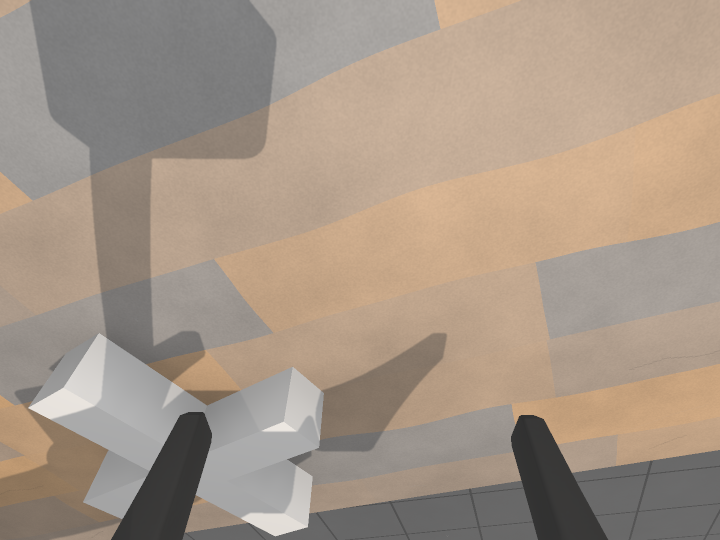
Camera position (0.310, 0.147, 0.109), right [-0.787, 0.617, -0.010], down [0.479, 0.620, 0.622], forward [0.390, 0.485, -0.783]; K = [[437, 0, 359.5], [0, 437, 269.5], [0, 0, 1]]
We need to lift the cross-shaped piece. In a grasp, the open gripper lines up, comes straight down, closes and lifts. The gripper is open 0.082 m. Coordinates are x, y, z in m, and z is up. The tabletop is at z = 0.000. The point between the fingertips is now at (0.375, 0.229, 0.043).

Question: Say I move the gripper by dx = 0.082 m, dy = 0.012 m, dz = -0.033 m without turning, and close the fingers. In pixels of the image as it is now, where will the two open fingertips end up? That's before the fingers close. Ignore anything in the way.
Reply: (124, 433) and (322, 435)

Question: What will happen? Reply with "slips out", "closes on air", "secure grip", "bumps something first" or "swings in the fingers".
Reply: secure grip
